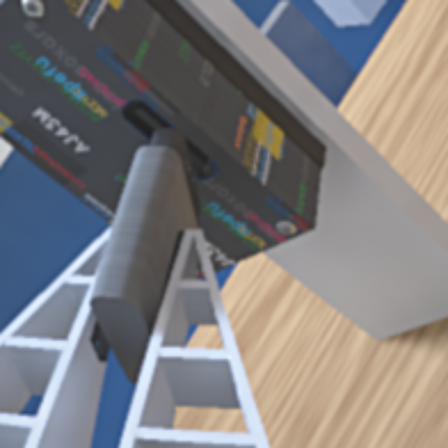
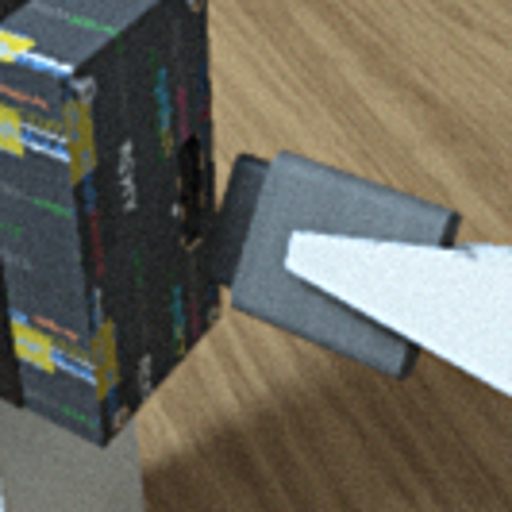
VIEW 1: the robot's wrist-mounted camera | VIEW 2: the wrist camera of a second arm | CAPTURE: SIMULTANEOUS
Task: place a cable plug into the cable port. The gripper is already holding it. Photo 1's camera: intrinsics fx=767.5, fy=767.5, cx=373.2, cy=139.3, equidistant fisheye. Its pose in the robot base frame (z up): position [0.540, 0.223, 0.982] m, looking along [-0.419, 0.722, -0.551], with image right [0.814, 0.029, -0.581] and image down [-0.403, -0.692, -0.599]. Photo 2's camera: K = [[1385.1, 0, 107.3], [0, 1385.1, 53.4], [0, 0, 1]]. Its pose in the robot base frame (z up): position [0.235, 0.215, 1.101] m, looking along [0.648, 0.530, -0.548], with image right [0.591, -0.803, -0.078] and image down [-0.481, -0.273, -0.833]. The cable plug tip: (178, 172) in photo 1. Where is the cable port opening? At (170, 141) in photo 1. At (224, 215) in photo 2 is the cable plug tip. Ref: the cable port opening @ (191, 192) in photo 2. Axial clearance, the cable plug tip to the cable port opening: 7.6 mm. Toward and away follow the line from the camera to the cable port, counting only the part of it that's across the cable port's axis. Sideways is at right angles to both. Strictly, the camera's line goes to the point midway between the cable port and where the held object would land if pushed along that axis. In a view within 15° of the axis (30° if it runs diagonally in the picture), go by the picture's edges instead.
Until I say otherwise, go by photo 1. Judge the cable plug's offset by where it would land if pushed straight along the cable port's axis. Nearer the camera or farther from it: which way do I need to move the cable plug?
Nearer the camera.
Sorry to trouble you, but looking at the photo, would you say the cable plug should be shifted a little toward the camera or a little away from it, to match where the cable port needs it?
toward
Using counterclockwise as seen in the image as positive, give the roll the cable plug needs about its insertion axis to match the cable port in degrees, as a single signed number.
35.6
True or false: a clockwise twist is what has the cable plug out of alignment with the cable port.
True
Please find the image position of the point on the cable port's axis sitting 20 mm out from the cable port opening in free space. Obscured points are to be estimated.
(151, 203)
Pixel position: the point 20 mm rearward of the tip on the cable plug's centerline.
(160, 238)
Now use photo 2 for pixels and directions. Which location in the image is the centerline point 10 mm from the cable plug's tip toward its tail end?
(264, 231)
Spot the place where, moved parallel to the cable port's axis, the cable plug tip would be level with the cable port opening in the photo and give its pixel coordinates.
(195, 203)
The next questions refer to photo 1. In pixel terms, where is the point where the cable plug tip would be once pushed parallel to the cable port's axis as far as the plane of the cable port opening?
(184, 149)
